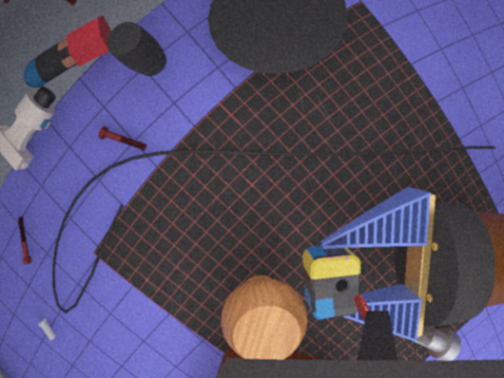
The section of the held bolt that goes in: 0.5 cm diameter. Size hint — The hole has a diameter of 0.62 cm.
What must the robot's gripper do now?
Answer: Tilt the held bolt's back end 5° to the right and 4° toward the top of the picture, pivoting on its leading end. Shift the held bolt 2.8 mm to the left. Then guide it straight in.

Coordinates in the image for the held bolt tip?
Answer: [358, 298]

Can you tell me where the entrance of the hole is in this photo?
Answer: [342, 285]

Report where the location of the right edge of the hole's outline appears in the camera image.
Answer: [348, 285]

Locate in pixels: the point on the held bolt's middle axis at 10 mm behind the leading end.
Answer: [363, 308]

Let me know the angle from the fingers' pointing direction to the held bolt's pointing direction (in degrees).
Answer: 17°

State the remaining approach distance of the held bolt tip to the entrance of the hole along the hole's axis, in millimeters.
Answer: 17.4 mm

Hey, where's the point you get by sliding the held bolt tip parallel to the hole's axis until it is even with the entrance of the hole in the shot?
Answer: [347, 285]

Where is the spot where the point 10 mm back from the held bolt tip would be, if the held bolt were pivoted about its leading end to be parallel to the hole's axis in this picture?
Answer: [365, 307]

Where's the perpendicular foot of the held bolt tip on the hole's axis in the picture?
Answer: [352, 298]
